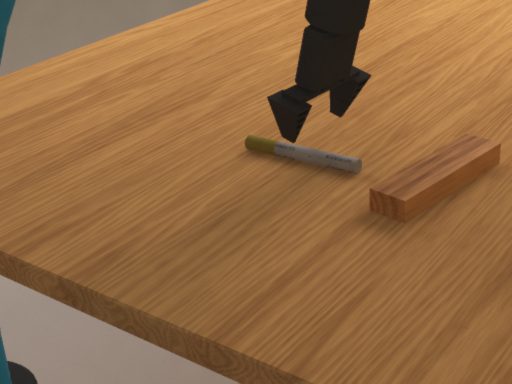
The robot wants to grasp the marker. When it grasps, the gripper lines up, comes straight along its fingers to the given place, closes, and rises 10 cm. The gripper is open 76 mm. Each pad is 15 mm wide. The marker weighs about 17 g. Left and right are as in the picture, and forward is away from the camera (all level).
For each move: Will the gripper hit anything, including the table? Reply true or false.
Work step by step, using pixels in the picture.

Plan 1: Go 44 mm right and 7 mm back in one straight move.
Path of the gripper's tip: (313, 126) to (355, 126)
Height above the table: 41 mm to 41 mm
Nothing is in the way.
Answer: false
